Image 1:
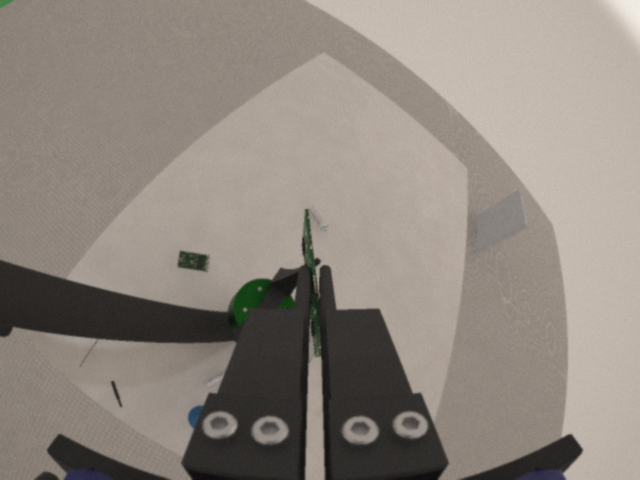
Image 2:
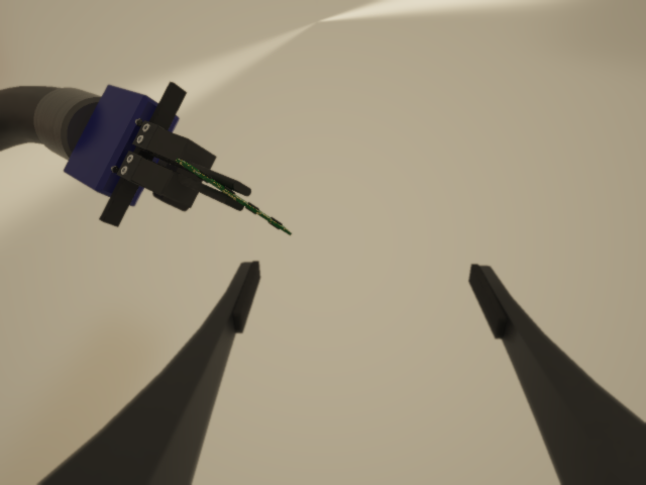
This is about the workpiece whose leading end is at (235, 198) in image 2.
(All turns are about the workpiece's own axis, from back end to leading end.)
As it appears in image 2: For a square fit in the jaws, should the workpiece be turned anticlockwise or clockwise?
Anticlockwise
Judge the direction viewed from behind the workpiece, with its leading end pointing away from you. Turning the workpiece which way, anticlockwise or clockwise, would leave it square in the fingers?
Clockwise
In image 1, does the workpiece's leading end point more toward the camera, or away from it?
Away
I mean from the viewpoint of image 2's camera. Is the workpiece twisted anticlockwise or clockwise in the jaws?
Clockwise
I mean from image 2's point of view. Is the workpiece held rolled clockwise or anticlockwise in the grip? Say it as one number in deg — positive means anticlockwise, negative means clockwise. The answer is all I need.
-7
